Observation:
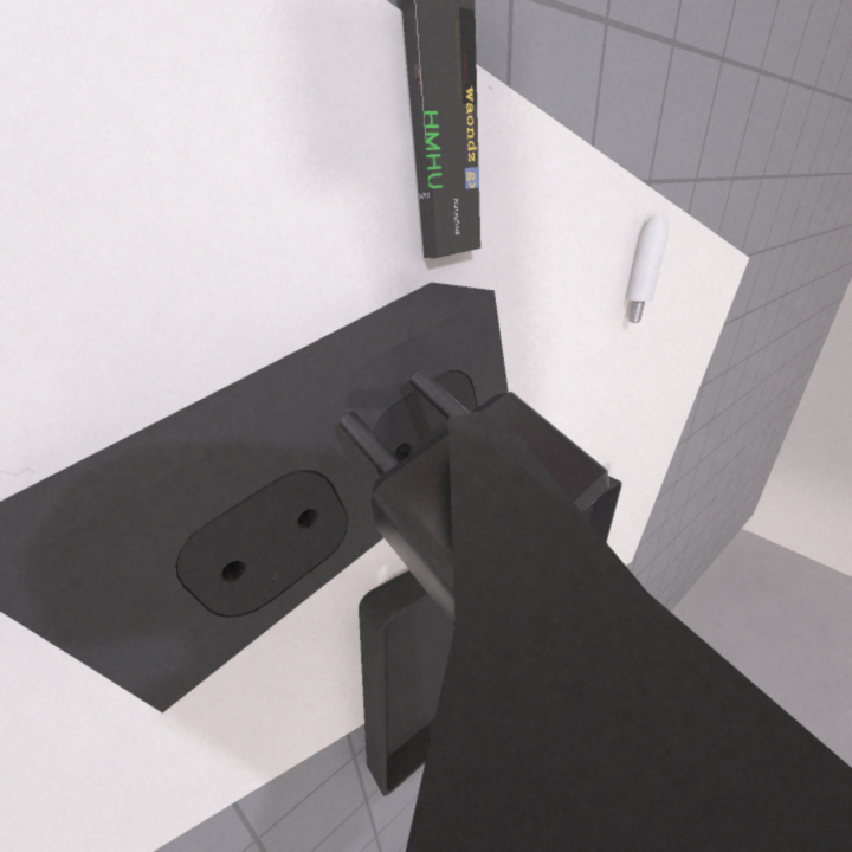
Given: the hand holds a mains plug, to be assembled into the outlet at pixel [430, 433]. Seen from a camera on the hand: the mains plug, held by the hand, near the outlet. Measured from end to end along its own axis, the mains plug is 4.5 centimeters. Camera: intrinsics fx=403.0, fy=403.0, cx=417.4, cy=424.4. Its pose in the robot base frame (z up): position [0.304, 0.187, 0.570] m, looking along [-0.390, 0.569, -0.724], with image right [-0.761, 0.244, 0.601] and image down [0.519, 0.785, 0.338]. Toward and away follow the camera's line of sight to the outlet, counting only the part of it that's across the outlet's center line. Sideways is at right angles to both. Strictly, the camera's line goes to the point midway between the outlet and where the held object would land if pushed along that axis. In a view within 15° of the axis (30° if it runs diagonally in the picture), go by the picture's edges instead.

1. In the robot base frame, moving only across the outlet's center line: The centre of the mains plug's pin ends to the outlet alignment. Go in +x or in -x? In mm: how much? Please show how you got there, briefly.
Move down in the image ≈ 2.4 mm, along [0.82, 0.57, 0.00]
Move away from the camera ≈ 26.0 mm, along [-0.57, 0.82, 0.00]
x: 2.4 × 0.82 + 26.0 × -0.57 = -12.9 mm
So: -x, 12.9 mm

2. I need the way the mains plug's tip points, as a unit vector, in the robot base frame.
[-0.01, -0.43, -0.90]

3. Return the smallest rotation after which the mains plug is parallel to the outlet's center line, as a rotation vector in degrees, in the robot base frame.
[25, 0, 0]

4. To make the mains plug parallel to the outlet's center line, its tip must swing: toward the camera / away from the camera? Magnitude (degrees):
Away, 21 degrees

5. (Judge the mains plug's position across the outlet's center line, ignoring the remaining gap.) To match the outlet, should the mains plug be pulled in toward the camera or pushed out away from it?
Pushed out

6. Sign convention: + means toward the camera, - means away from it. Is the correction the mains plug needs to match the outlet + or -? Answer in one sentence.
The correction is -.

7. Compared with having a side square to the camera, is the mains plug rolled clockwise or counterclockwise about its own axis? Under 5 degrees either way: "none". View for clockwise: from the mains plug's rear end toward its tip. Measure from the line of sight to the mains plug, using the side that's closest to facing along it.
Clockwise

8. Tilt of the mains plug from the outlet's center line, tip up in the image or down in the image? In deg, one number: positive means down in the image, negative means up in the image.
-15

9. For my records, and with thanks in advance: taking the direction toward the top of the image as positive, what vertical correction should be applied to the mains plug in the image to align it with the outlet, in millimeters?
-2.4 mm

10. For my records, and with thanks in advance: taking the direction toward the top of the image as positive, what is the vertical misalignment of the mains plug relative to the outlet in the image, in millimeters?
+2.4 mm
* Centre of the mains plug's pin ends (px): (382, 396)
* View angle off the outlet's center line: 46 degrees
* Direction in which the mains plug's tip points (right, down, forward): [-0.64, -0.64, 0.41]
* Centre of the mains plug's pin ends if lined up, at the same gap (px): (446, 442)
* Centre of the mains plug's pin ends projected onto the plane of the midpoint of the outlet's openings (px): (366, 387)
